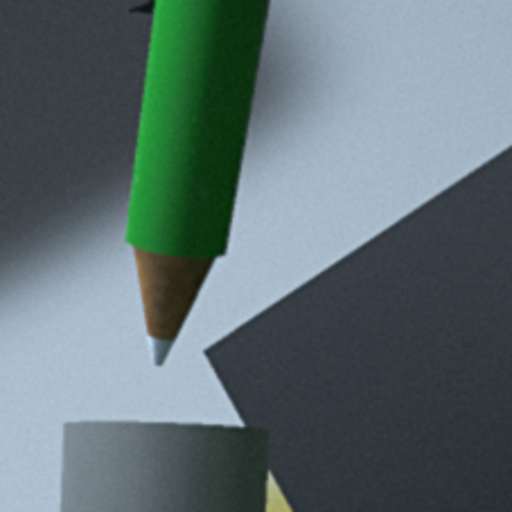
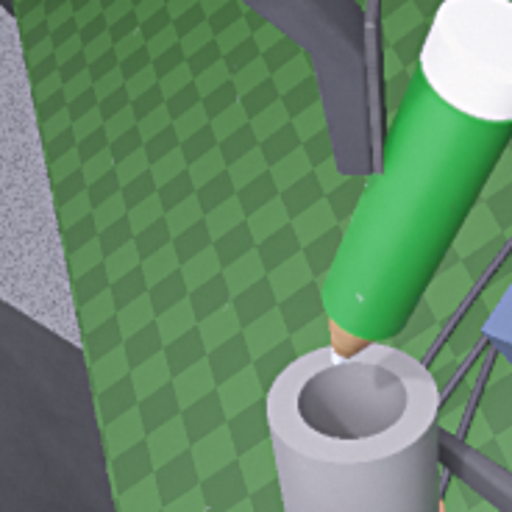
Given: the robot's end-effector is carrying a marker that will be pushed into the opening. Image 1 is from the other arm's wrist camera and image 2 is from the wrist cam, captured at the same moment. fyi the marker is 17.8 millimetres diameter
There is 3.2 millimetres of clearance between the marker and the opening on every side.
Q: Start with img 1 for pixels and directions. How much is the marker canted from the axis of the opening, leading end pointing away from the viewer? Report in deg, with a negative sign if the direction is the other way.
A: +23
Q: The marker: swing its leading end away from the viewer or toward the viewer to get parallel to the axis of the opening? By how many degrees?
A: 23° toward
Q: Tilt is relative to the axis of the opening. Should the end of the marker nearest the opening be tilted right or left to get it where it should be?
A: right
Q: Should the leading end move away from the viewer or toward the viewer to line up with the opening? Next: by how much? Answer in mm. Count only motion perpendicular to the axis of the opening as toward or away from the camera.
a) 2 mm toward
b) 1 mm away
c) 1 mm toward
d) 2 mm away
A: a
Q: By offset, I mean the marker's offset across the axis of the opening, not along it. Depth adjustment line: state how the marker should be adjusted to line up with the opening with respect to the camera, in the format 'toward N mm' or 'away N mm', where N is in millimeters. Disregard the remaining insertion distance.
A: toward 2 mm
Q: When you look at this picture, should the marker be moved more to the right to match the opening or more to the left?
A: right
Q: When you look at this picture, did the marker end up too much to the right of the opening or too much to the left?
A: left
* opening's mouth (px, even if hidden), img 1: (165, 427)
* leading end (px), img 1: (157, 364)
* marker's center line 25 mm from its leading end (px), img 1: (178, 225)
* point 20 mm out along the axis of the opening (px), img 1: (170, 316)
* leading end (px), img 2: (337, 361)
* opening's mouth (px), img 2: (352, 399)
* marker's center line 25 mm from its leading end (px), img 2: (371, 292)
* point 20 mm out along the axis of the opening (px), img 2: (346, 330)
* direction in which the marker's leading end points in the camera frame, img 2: [-0.36, 0.49, 0.79]
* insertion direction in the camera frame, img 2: [-0.01, 0.70, 0.72]
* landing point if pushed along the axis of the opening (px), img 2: (341, 400)
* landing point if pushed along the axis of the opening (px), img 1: (155, 427)
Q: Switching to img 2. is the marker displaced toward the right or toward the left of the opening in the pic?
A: toward the left
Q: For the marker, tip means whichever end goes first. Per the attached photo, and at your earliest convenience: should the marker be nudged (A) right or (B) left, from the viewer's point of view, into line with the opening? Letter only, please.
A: A
